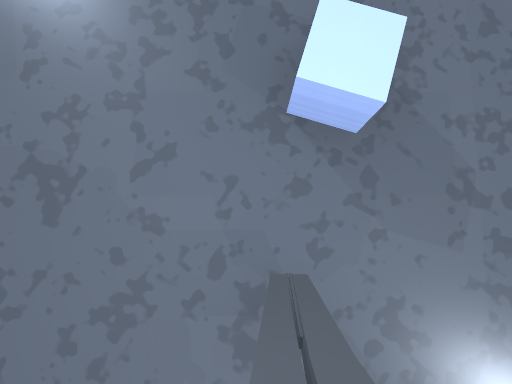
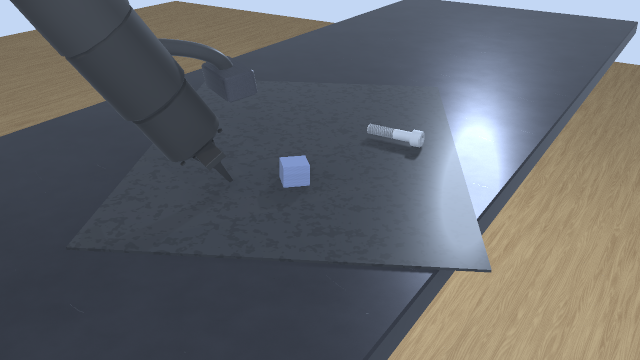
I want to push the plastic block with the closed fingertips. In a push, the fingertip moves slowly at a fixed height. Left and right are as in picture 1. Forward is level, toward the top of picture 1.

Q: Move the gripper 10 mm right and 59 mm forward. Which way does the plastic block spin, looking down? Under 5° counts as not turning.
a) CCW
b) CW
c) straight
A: b

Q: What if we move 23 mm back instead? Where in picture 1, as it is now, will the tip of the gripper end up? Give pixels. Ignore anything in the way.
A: [289, 366]
